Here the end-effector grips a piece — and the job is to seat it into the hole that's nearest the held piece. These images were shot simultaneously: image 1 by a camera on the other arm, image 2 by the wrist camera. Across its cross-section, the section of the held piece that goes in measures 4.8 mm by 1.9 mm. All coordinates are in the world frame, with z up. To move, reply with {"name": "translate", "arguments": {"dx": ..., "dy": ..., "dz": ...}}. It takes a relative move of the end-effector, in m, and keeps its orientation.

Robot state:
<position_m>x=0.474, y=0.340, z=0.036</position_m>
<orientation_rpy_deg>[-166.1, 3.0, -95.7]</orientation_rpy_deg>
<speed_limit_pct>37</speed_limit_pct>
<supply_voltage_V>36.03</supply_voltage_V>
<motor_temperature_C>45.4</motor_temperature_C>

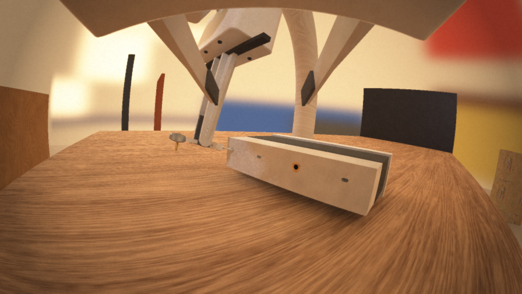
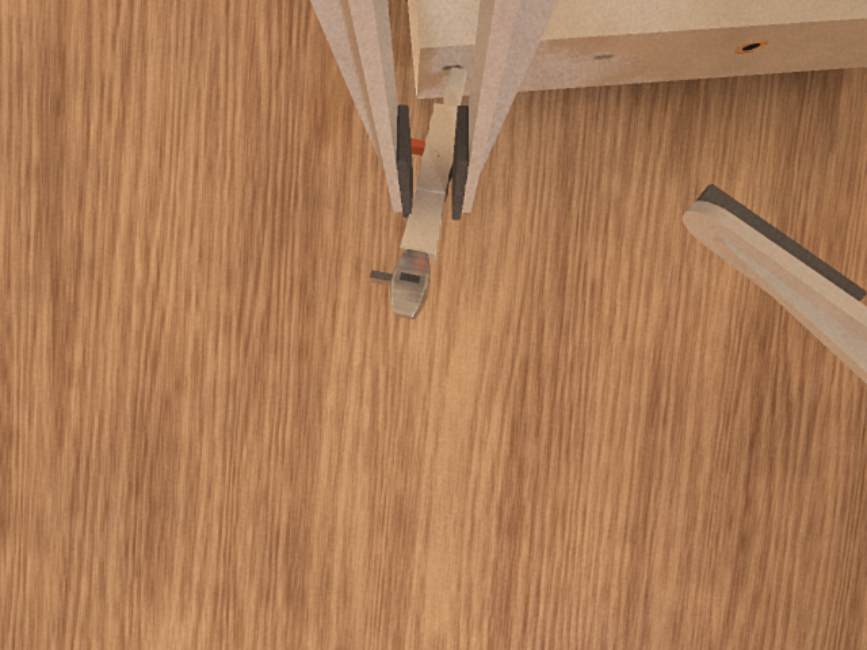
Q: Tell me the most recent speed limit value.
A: 37%
